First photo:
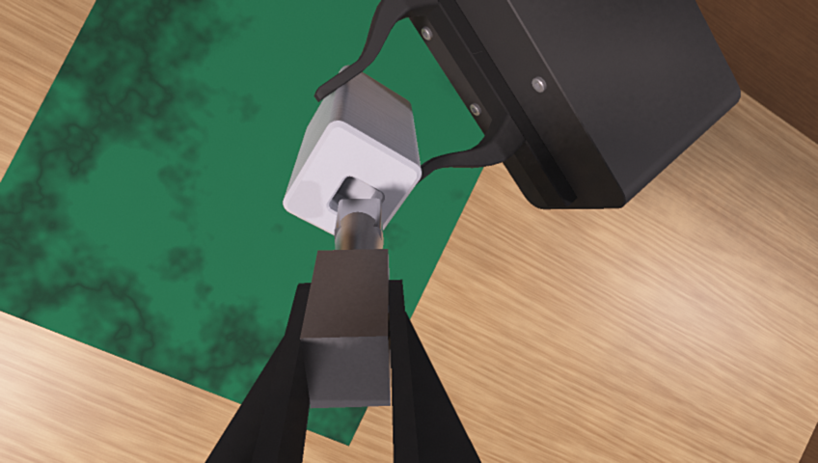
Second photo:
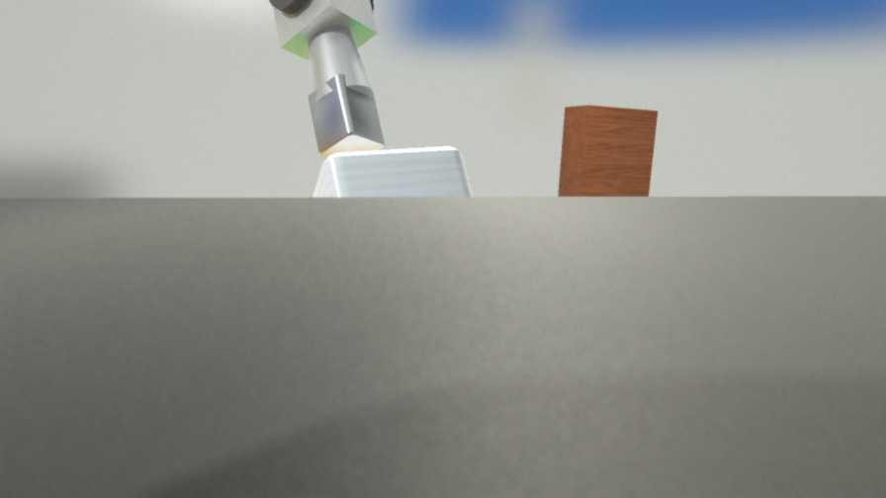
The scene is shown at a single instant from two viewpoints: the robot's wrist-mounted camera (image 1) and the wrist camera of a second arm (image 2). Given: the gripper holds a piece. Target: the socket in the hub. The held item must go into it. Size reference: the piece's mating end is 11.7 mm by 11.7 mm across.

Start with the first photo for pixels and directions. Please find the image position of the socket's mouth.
(355, 201)
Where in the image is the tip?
(361, 216)
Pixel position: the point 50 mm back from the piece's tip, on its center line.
(350, 342)
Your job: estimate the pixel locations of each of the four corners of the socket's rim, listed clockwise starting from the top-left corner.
(347, 175), (384, 195), (363, 227), (326, 207)
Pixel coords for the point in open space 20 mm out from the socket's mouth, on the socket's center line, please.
(352, 237)
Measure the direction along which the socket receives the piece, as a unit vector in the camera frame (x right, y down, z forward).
[-0.04, -0.51, 0.86]
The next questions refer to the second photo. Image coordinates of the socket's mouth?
(365, 185)
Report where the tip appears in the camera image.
(352, 150)
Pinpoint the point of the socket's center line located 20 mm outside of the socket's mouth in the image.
(349, 108)
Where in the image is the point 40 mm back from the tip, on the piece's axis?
(322, 7)
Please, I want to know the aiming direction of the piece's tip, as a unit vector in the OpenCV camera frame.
[0.23, 0.94, -0.25]
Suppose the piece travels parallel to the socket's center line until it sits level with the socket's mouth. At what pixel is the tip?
(359, 184)
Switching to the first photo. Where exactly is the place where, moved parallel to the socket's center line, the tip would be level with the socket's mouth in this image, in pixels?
(362, 202)
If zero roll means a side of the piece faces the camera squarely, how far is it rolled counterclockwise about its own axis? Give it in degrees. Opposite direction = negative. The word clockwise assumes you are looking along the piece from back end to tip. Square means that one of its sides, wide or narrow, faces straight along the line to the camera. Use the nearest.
7
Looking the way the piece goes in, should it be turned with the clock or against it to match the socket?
With it
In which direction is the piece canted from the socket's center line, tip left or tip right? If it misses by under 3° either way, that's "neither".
neither
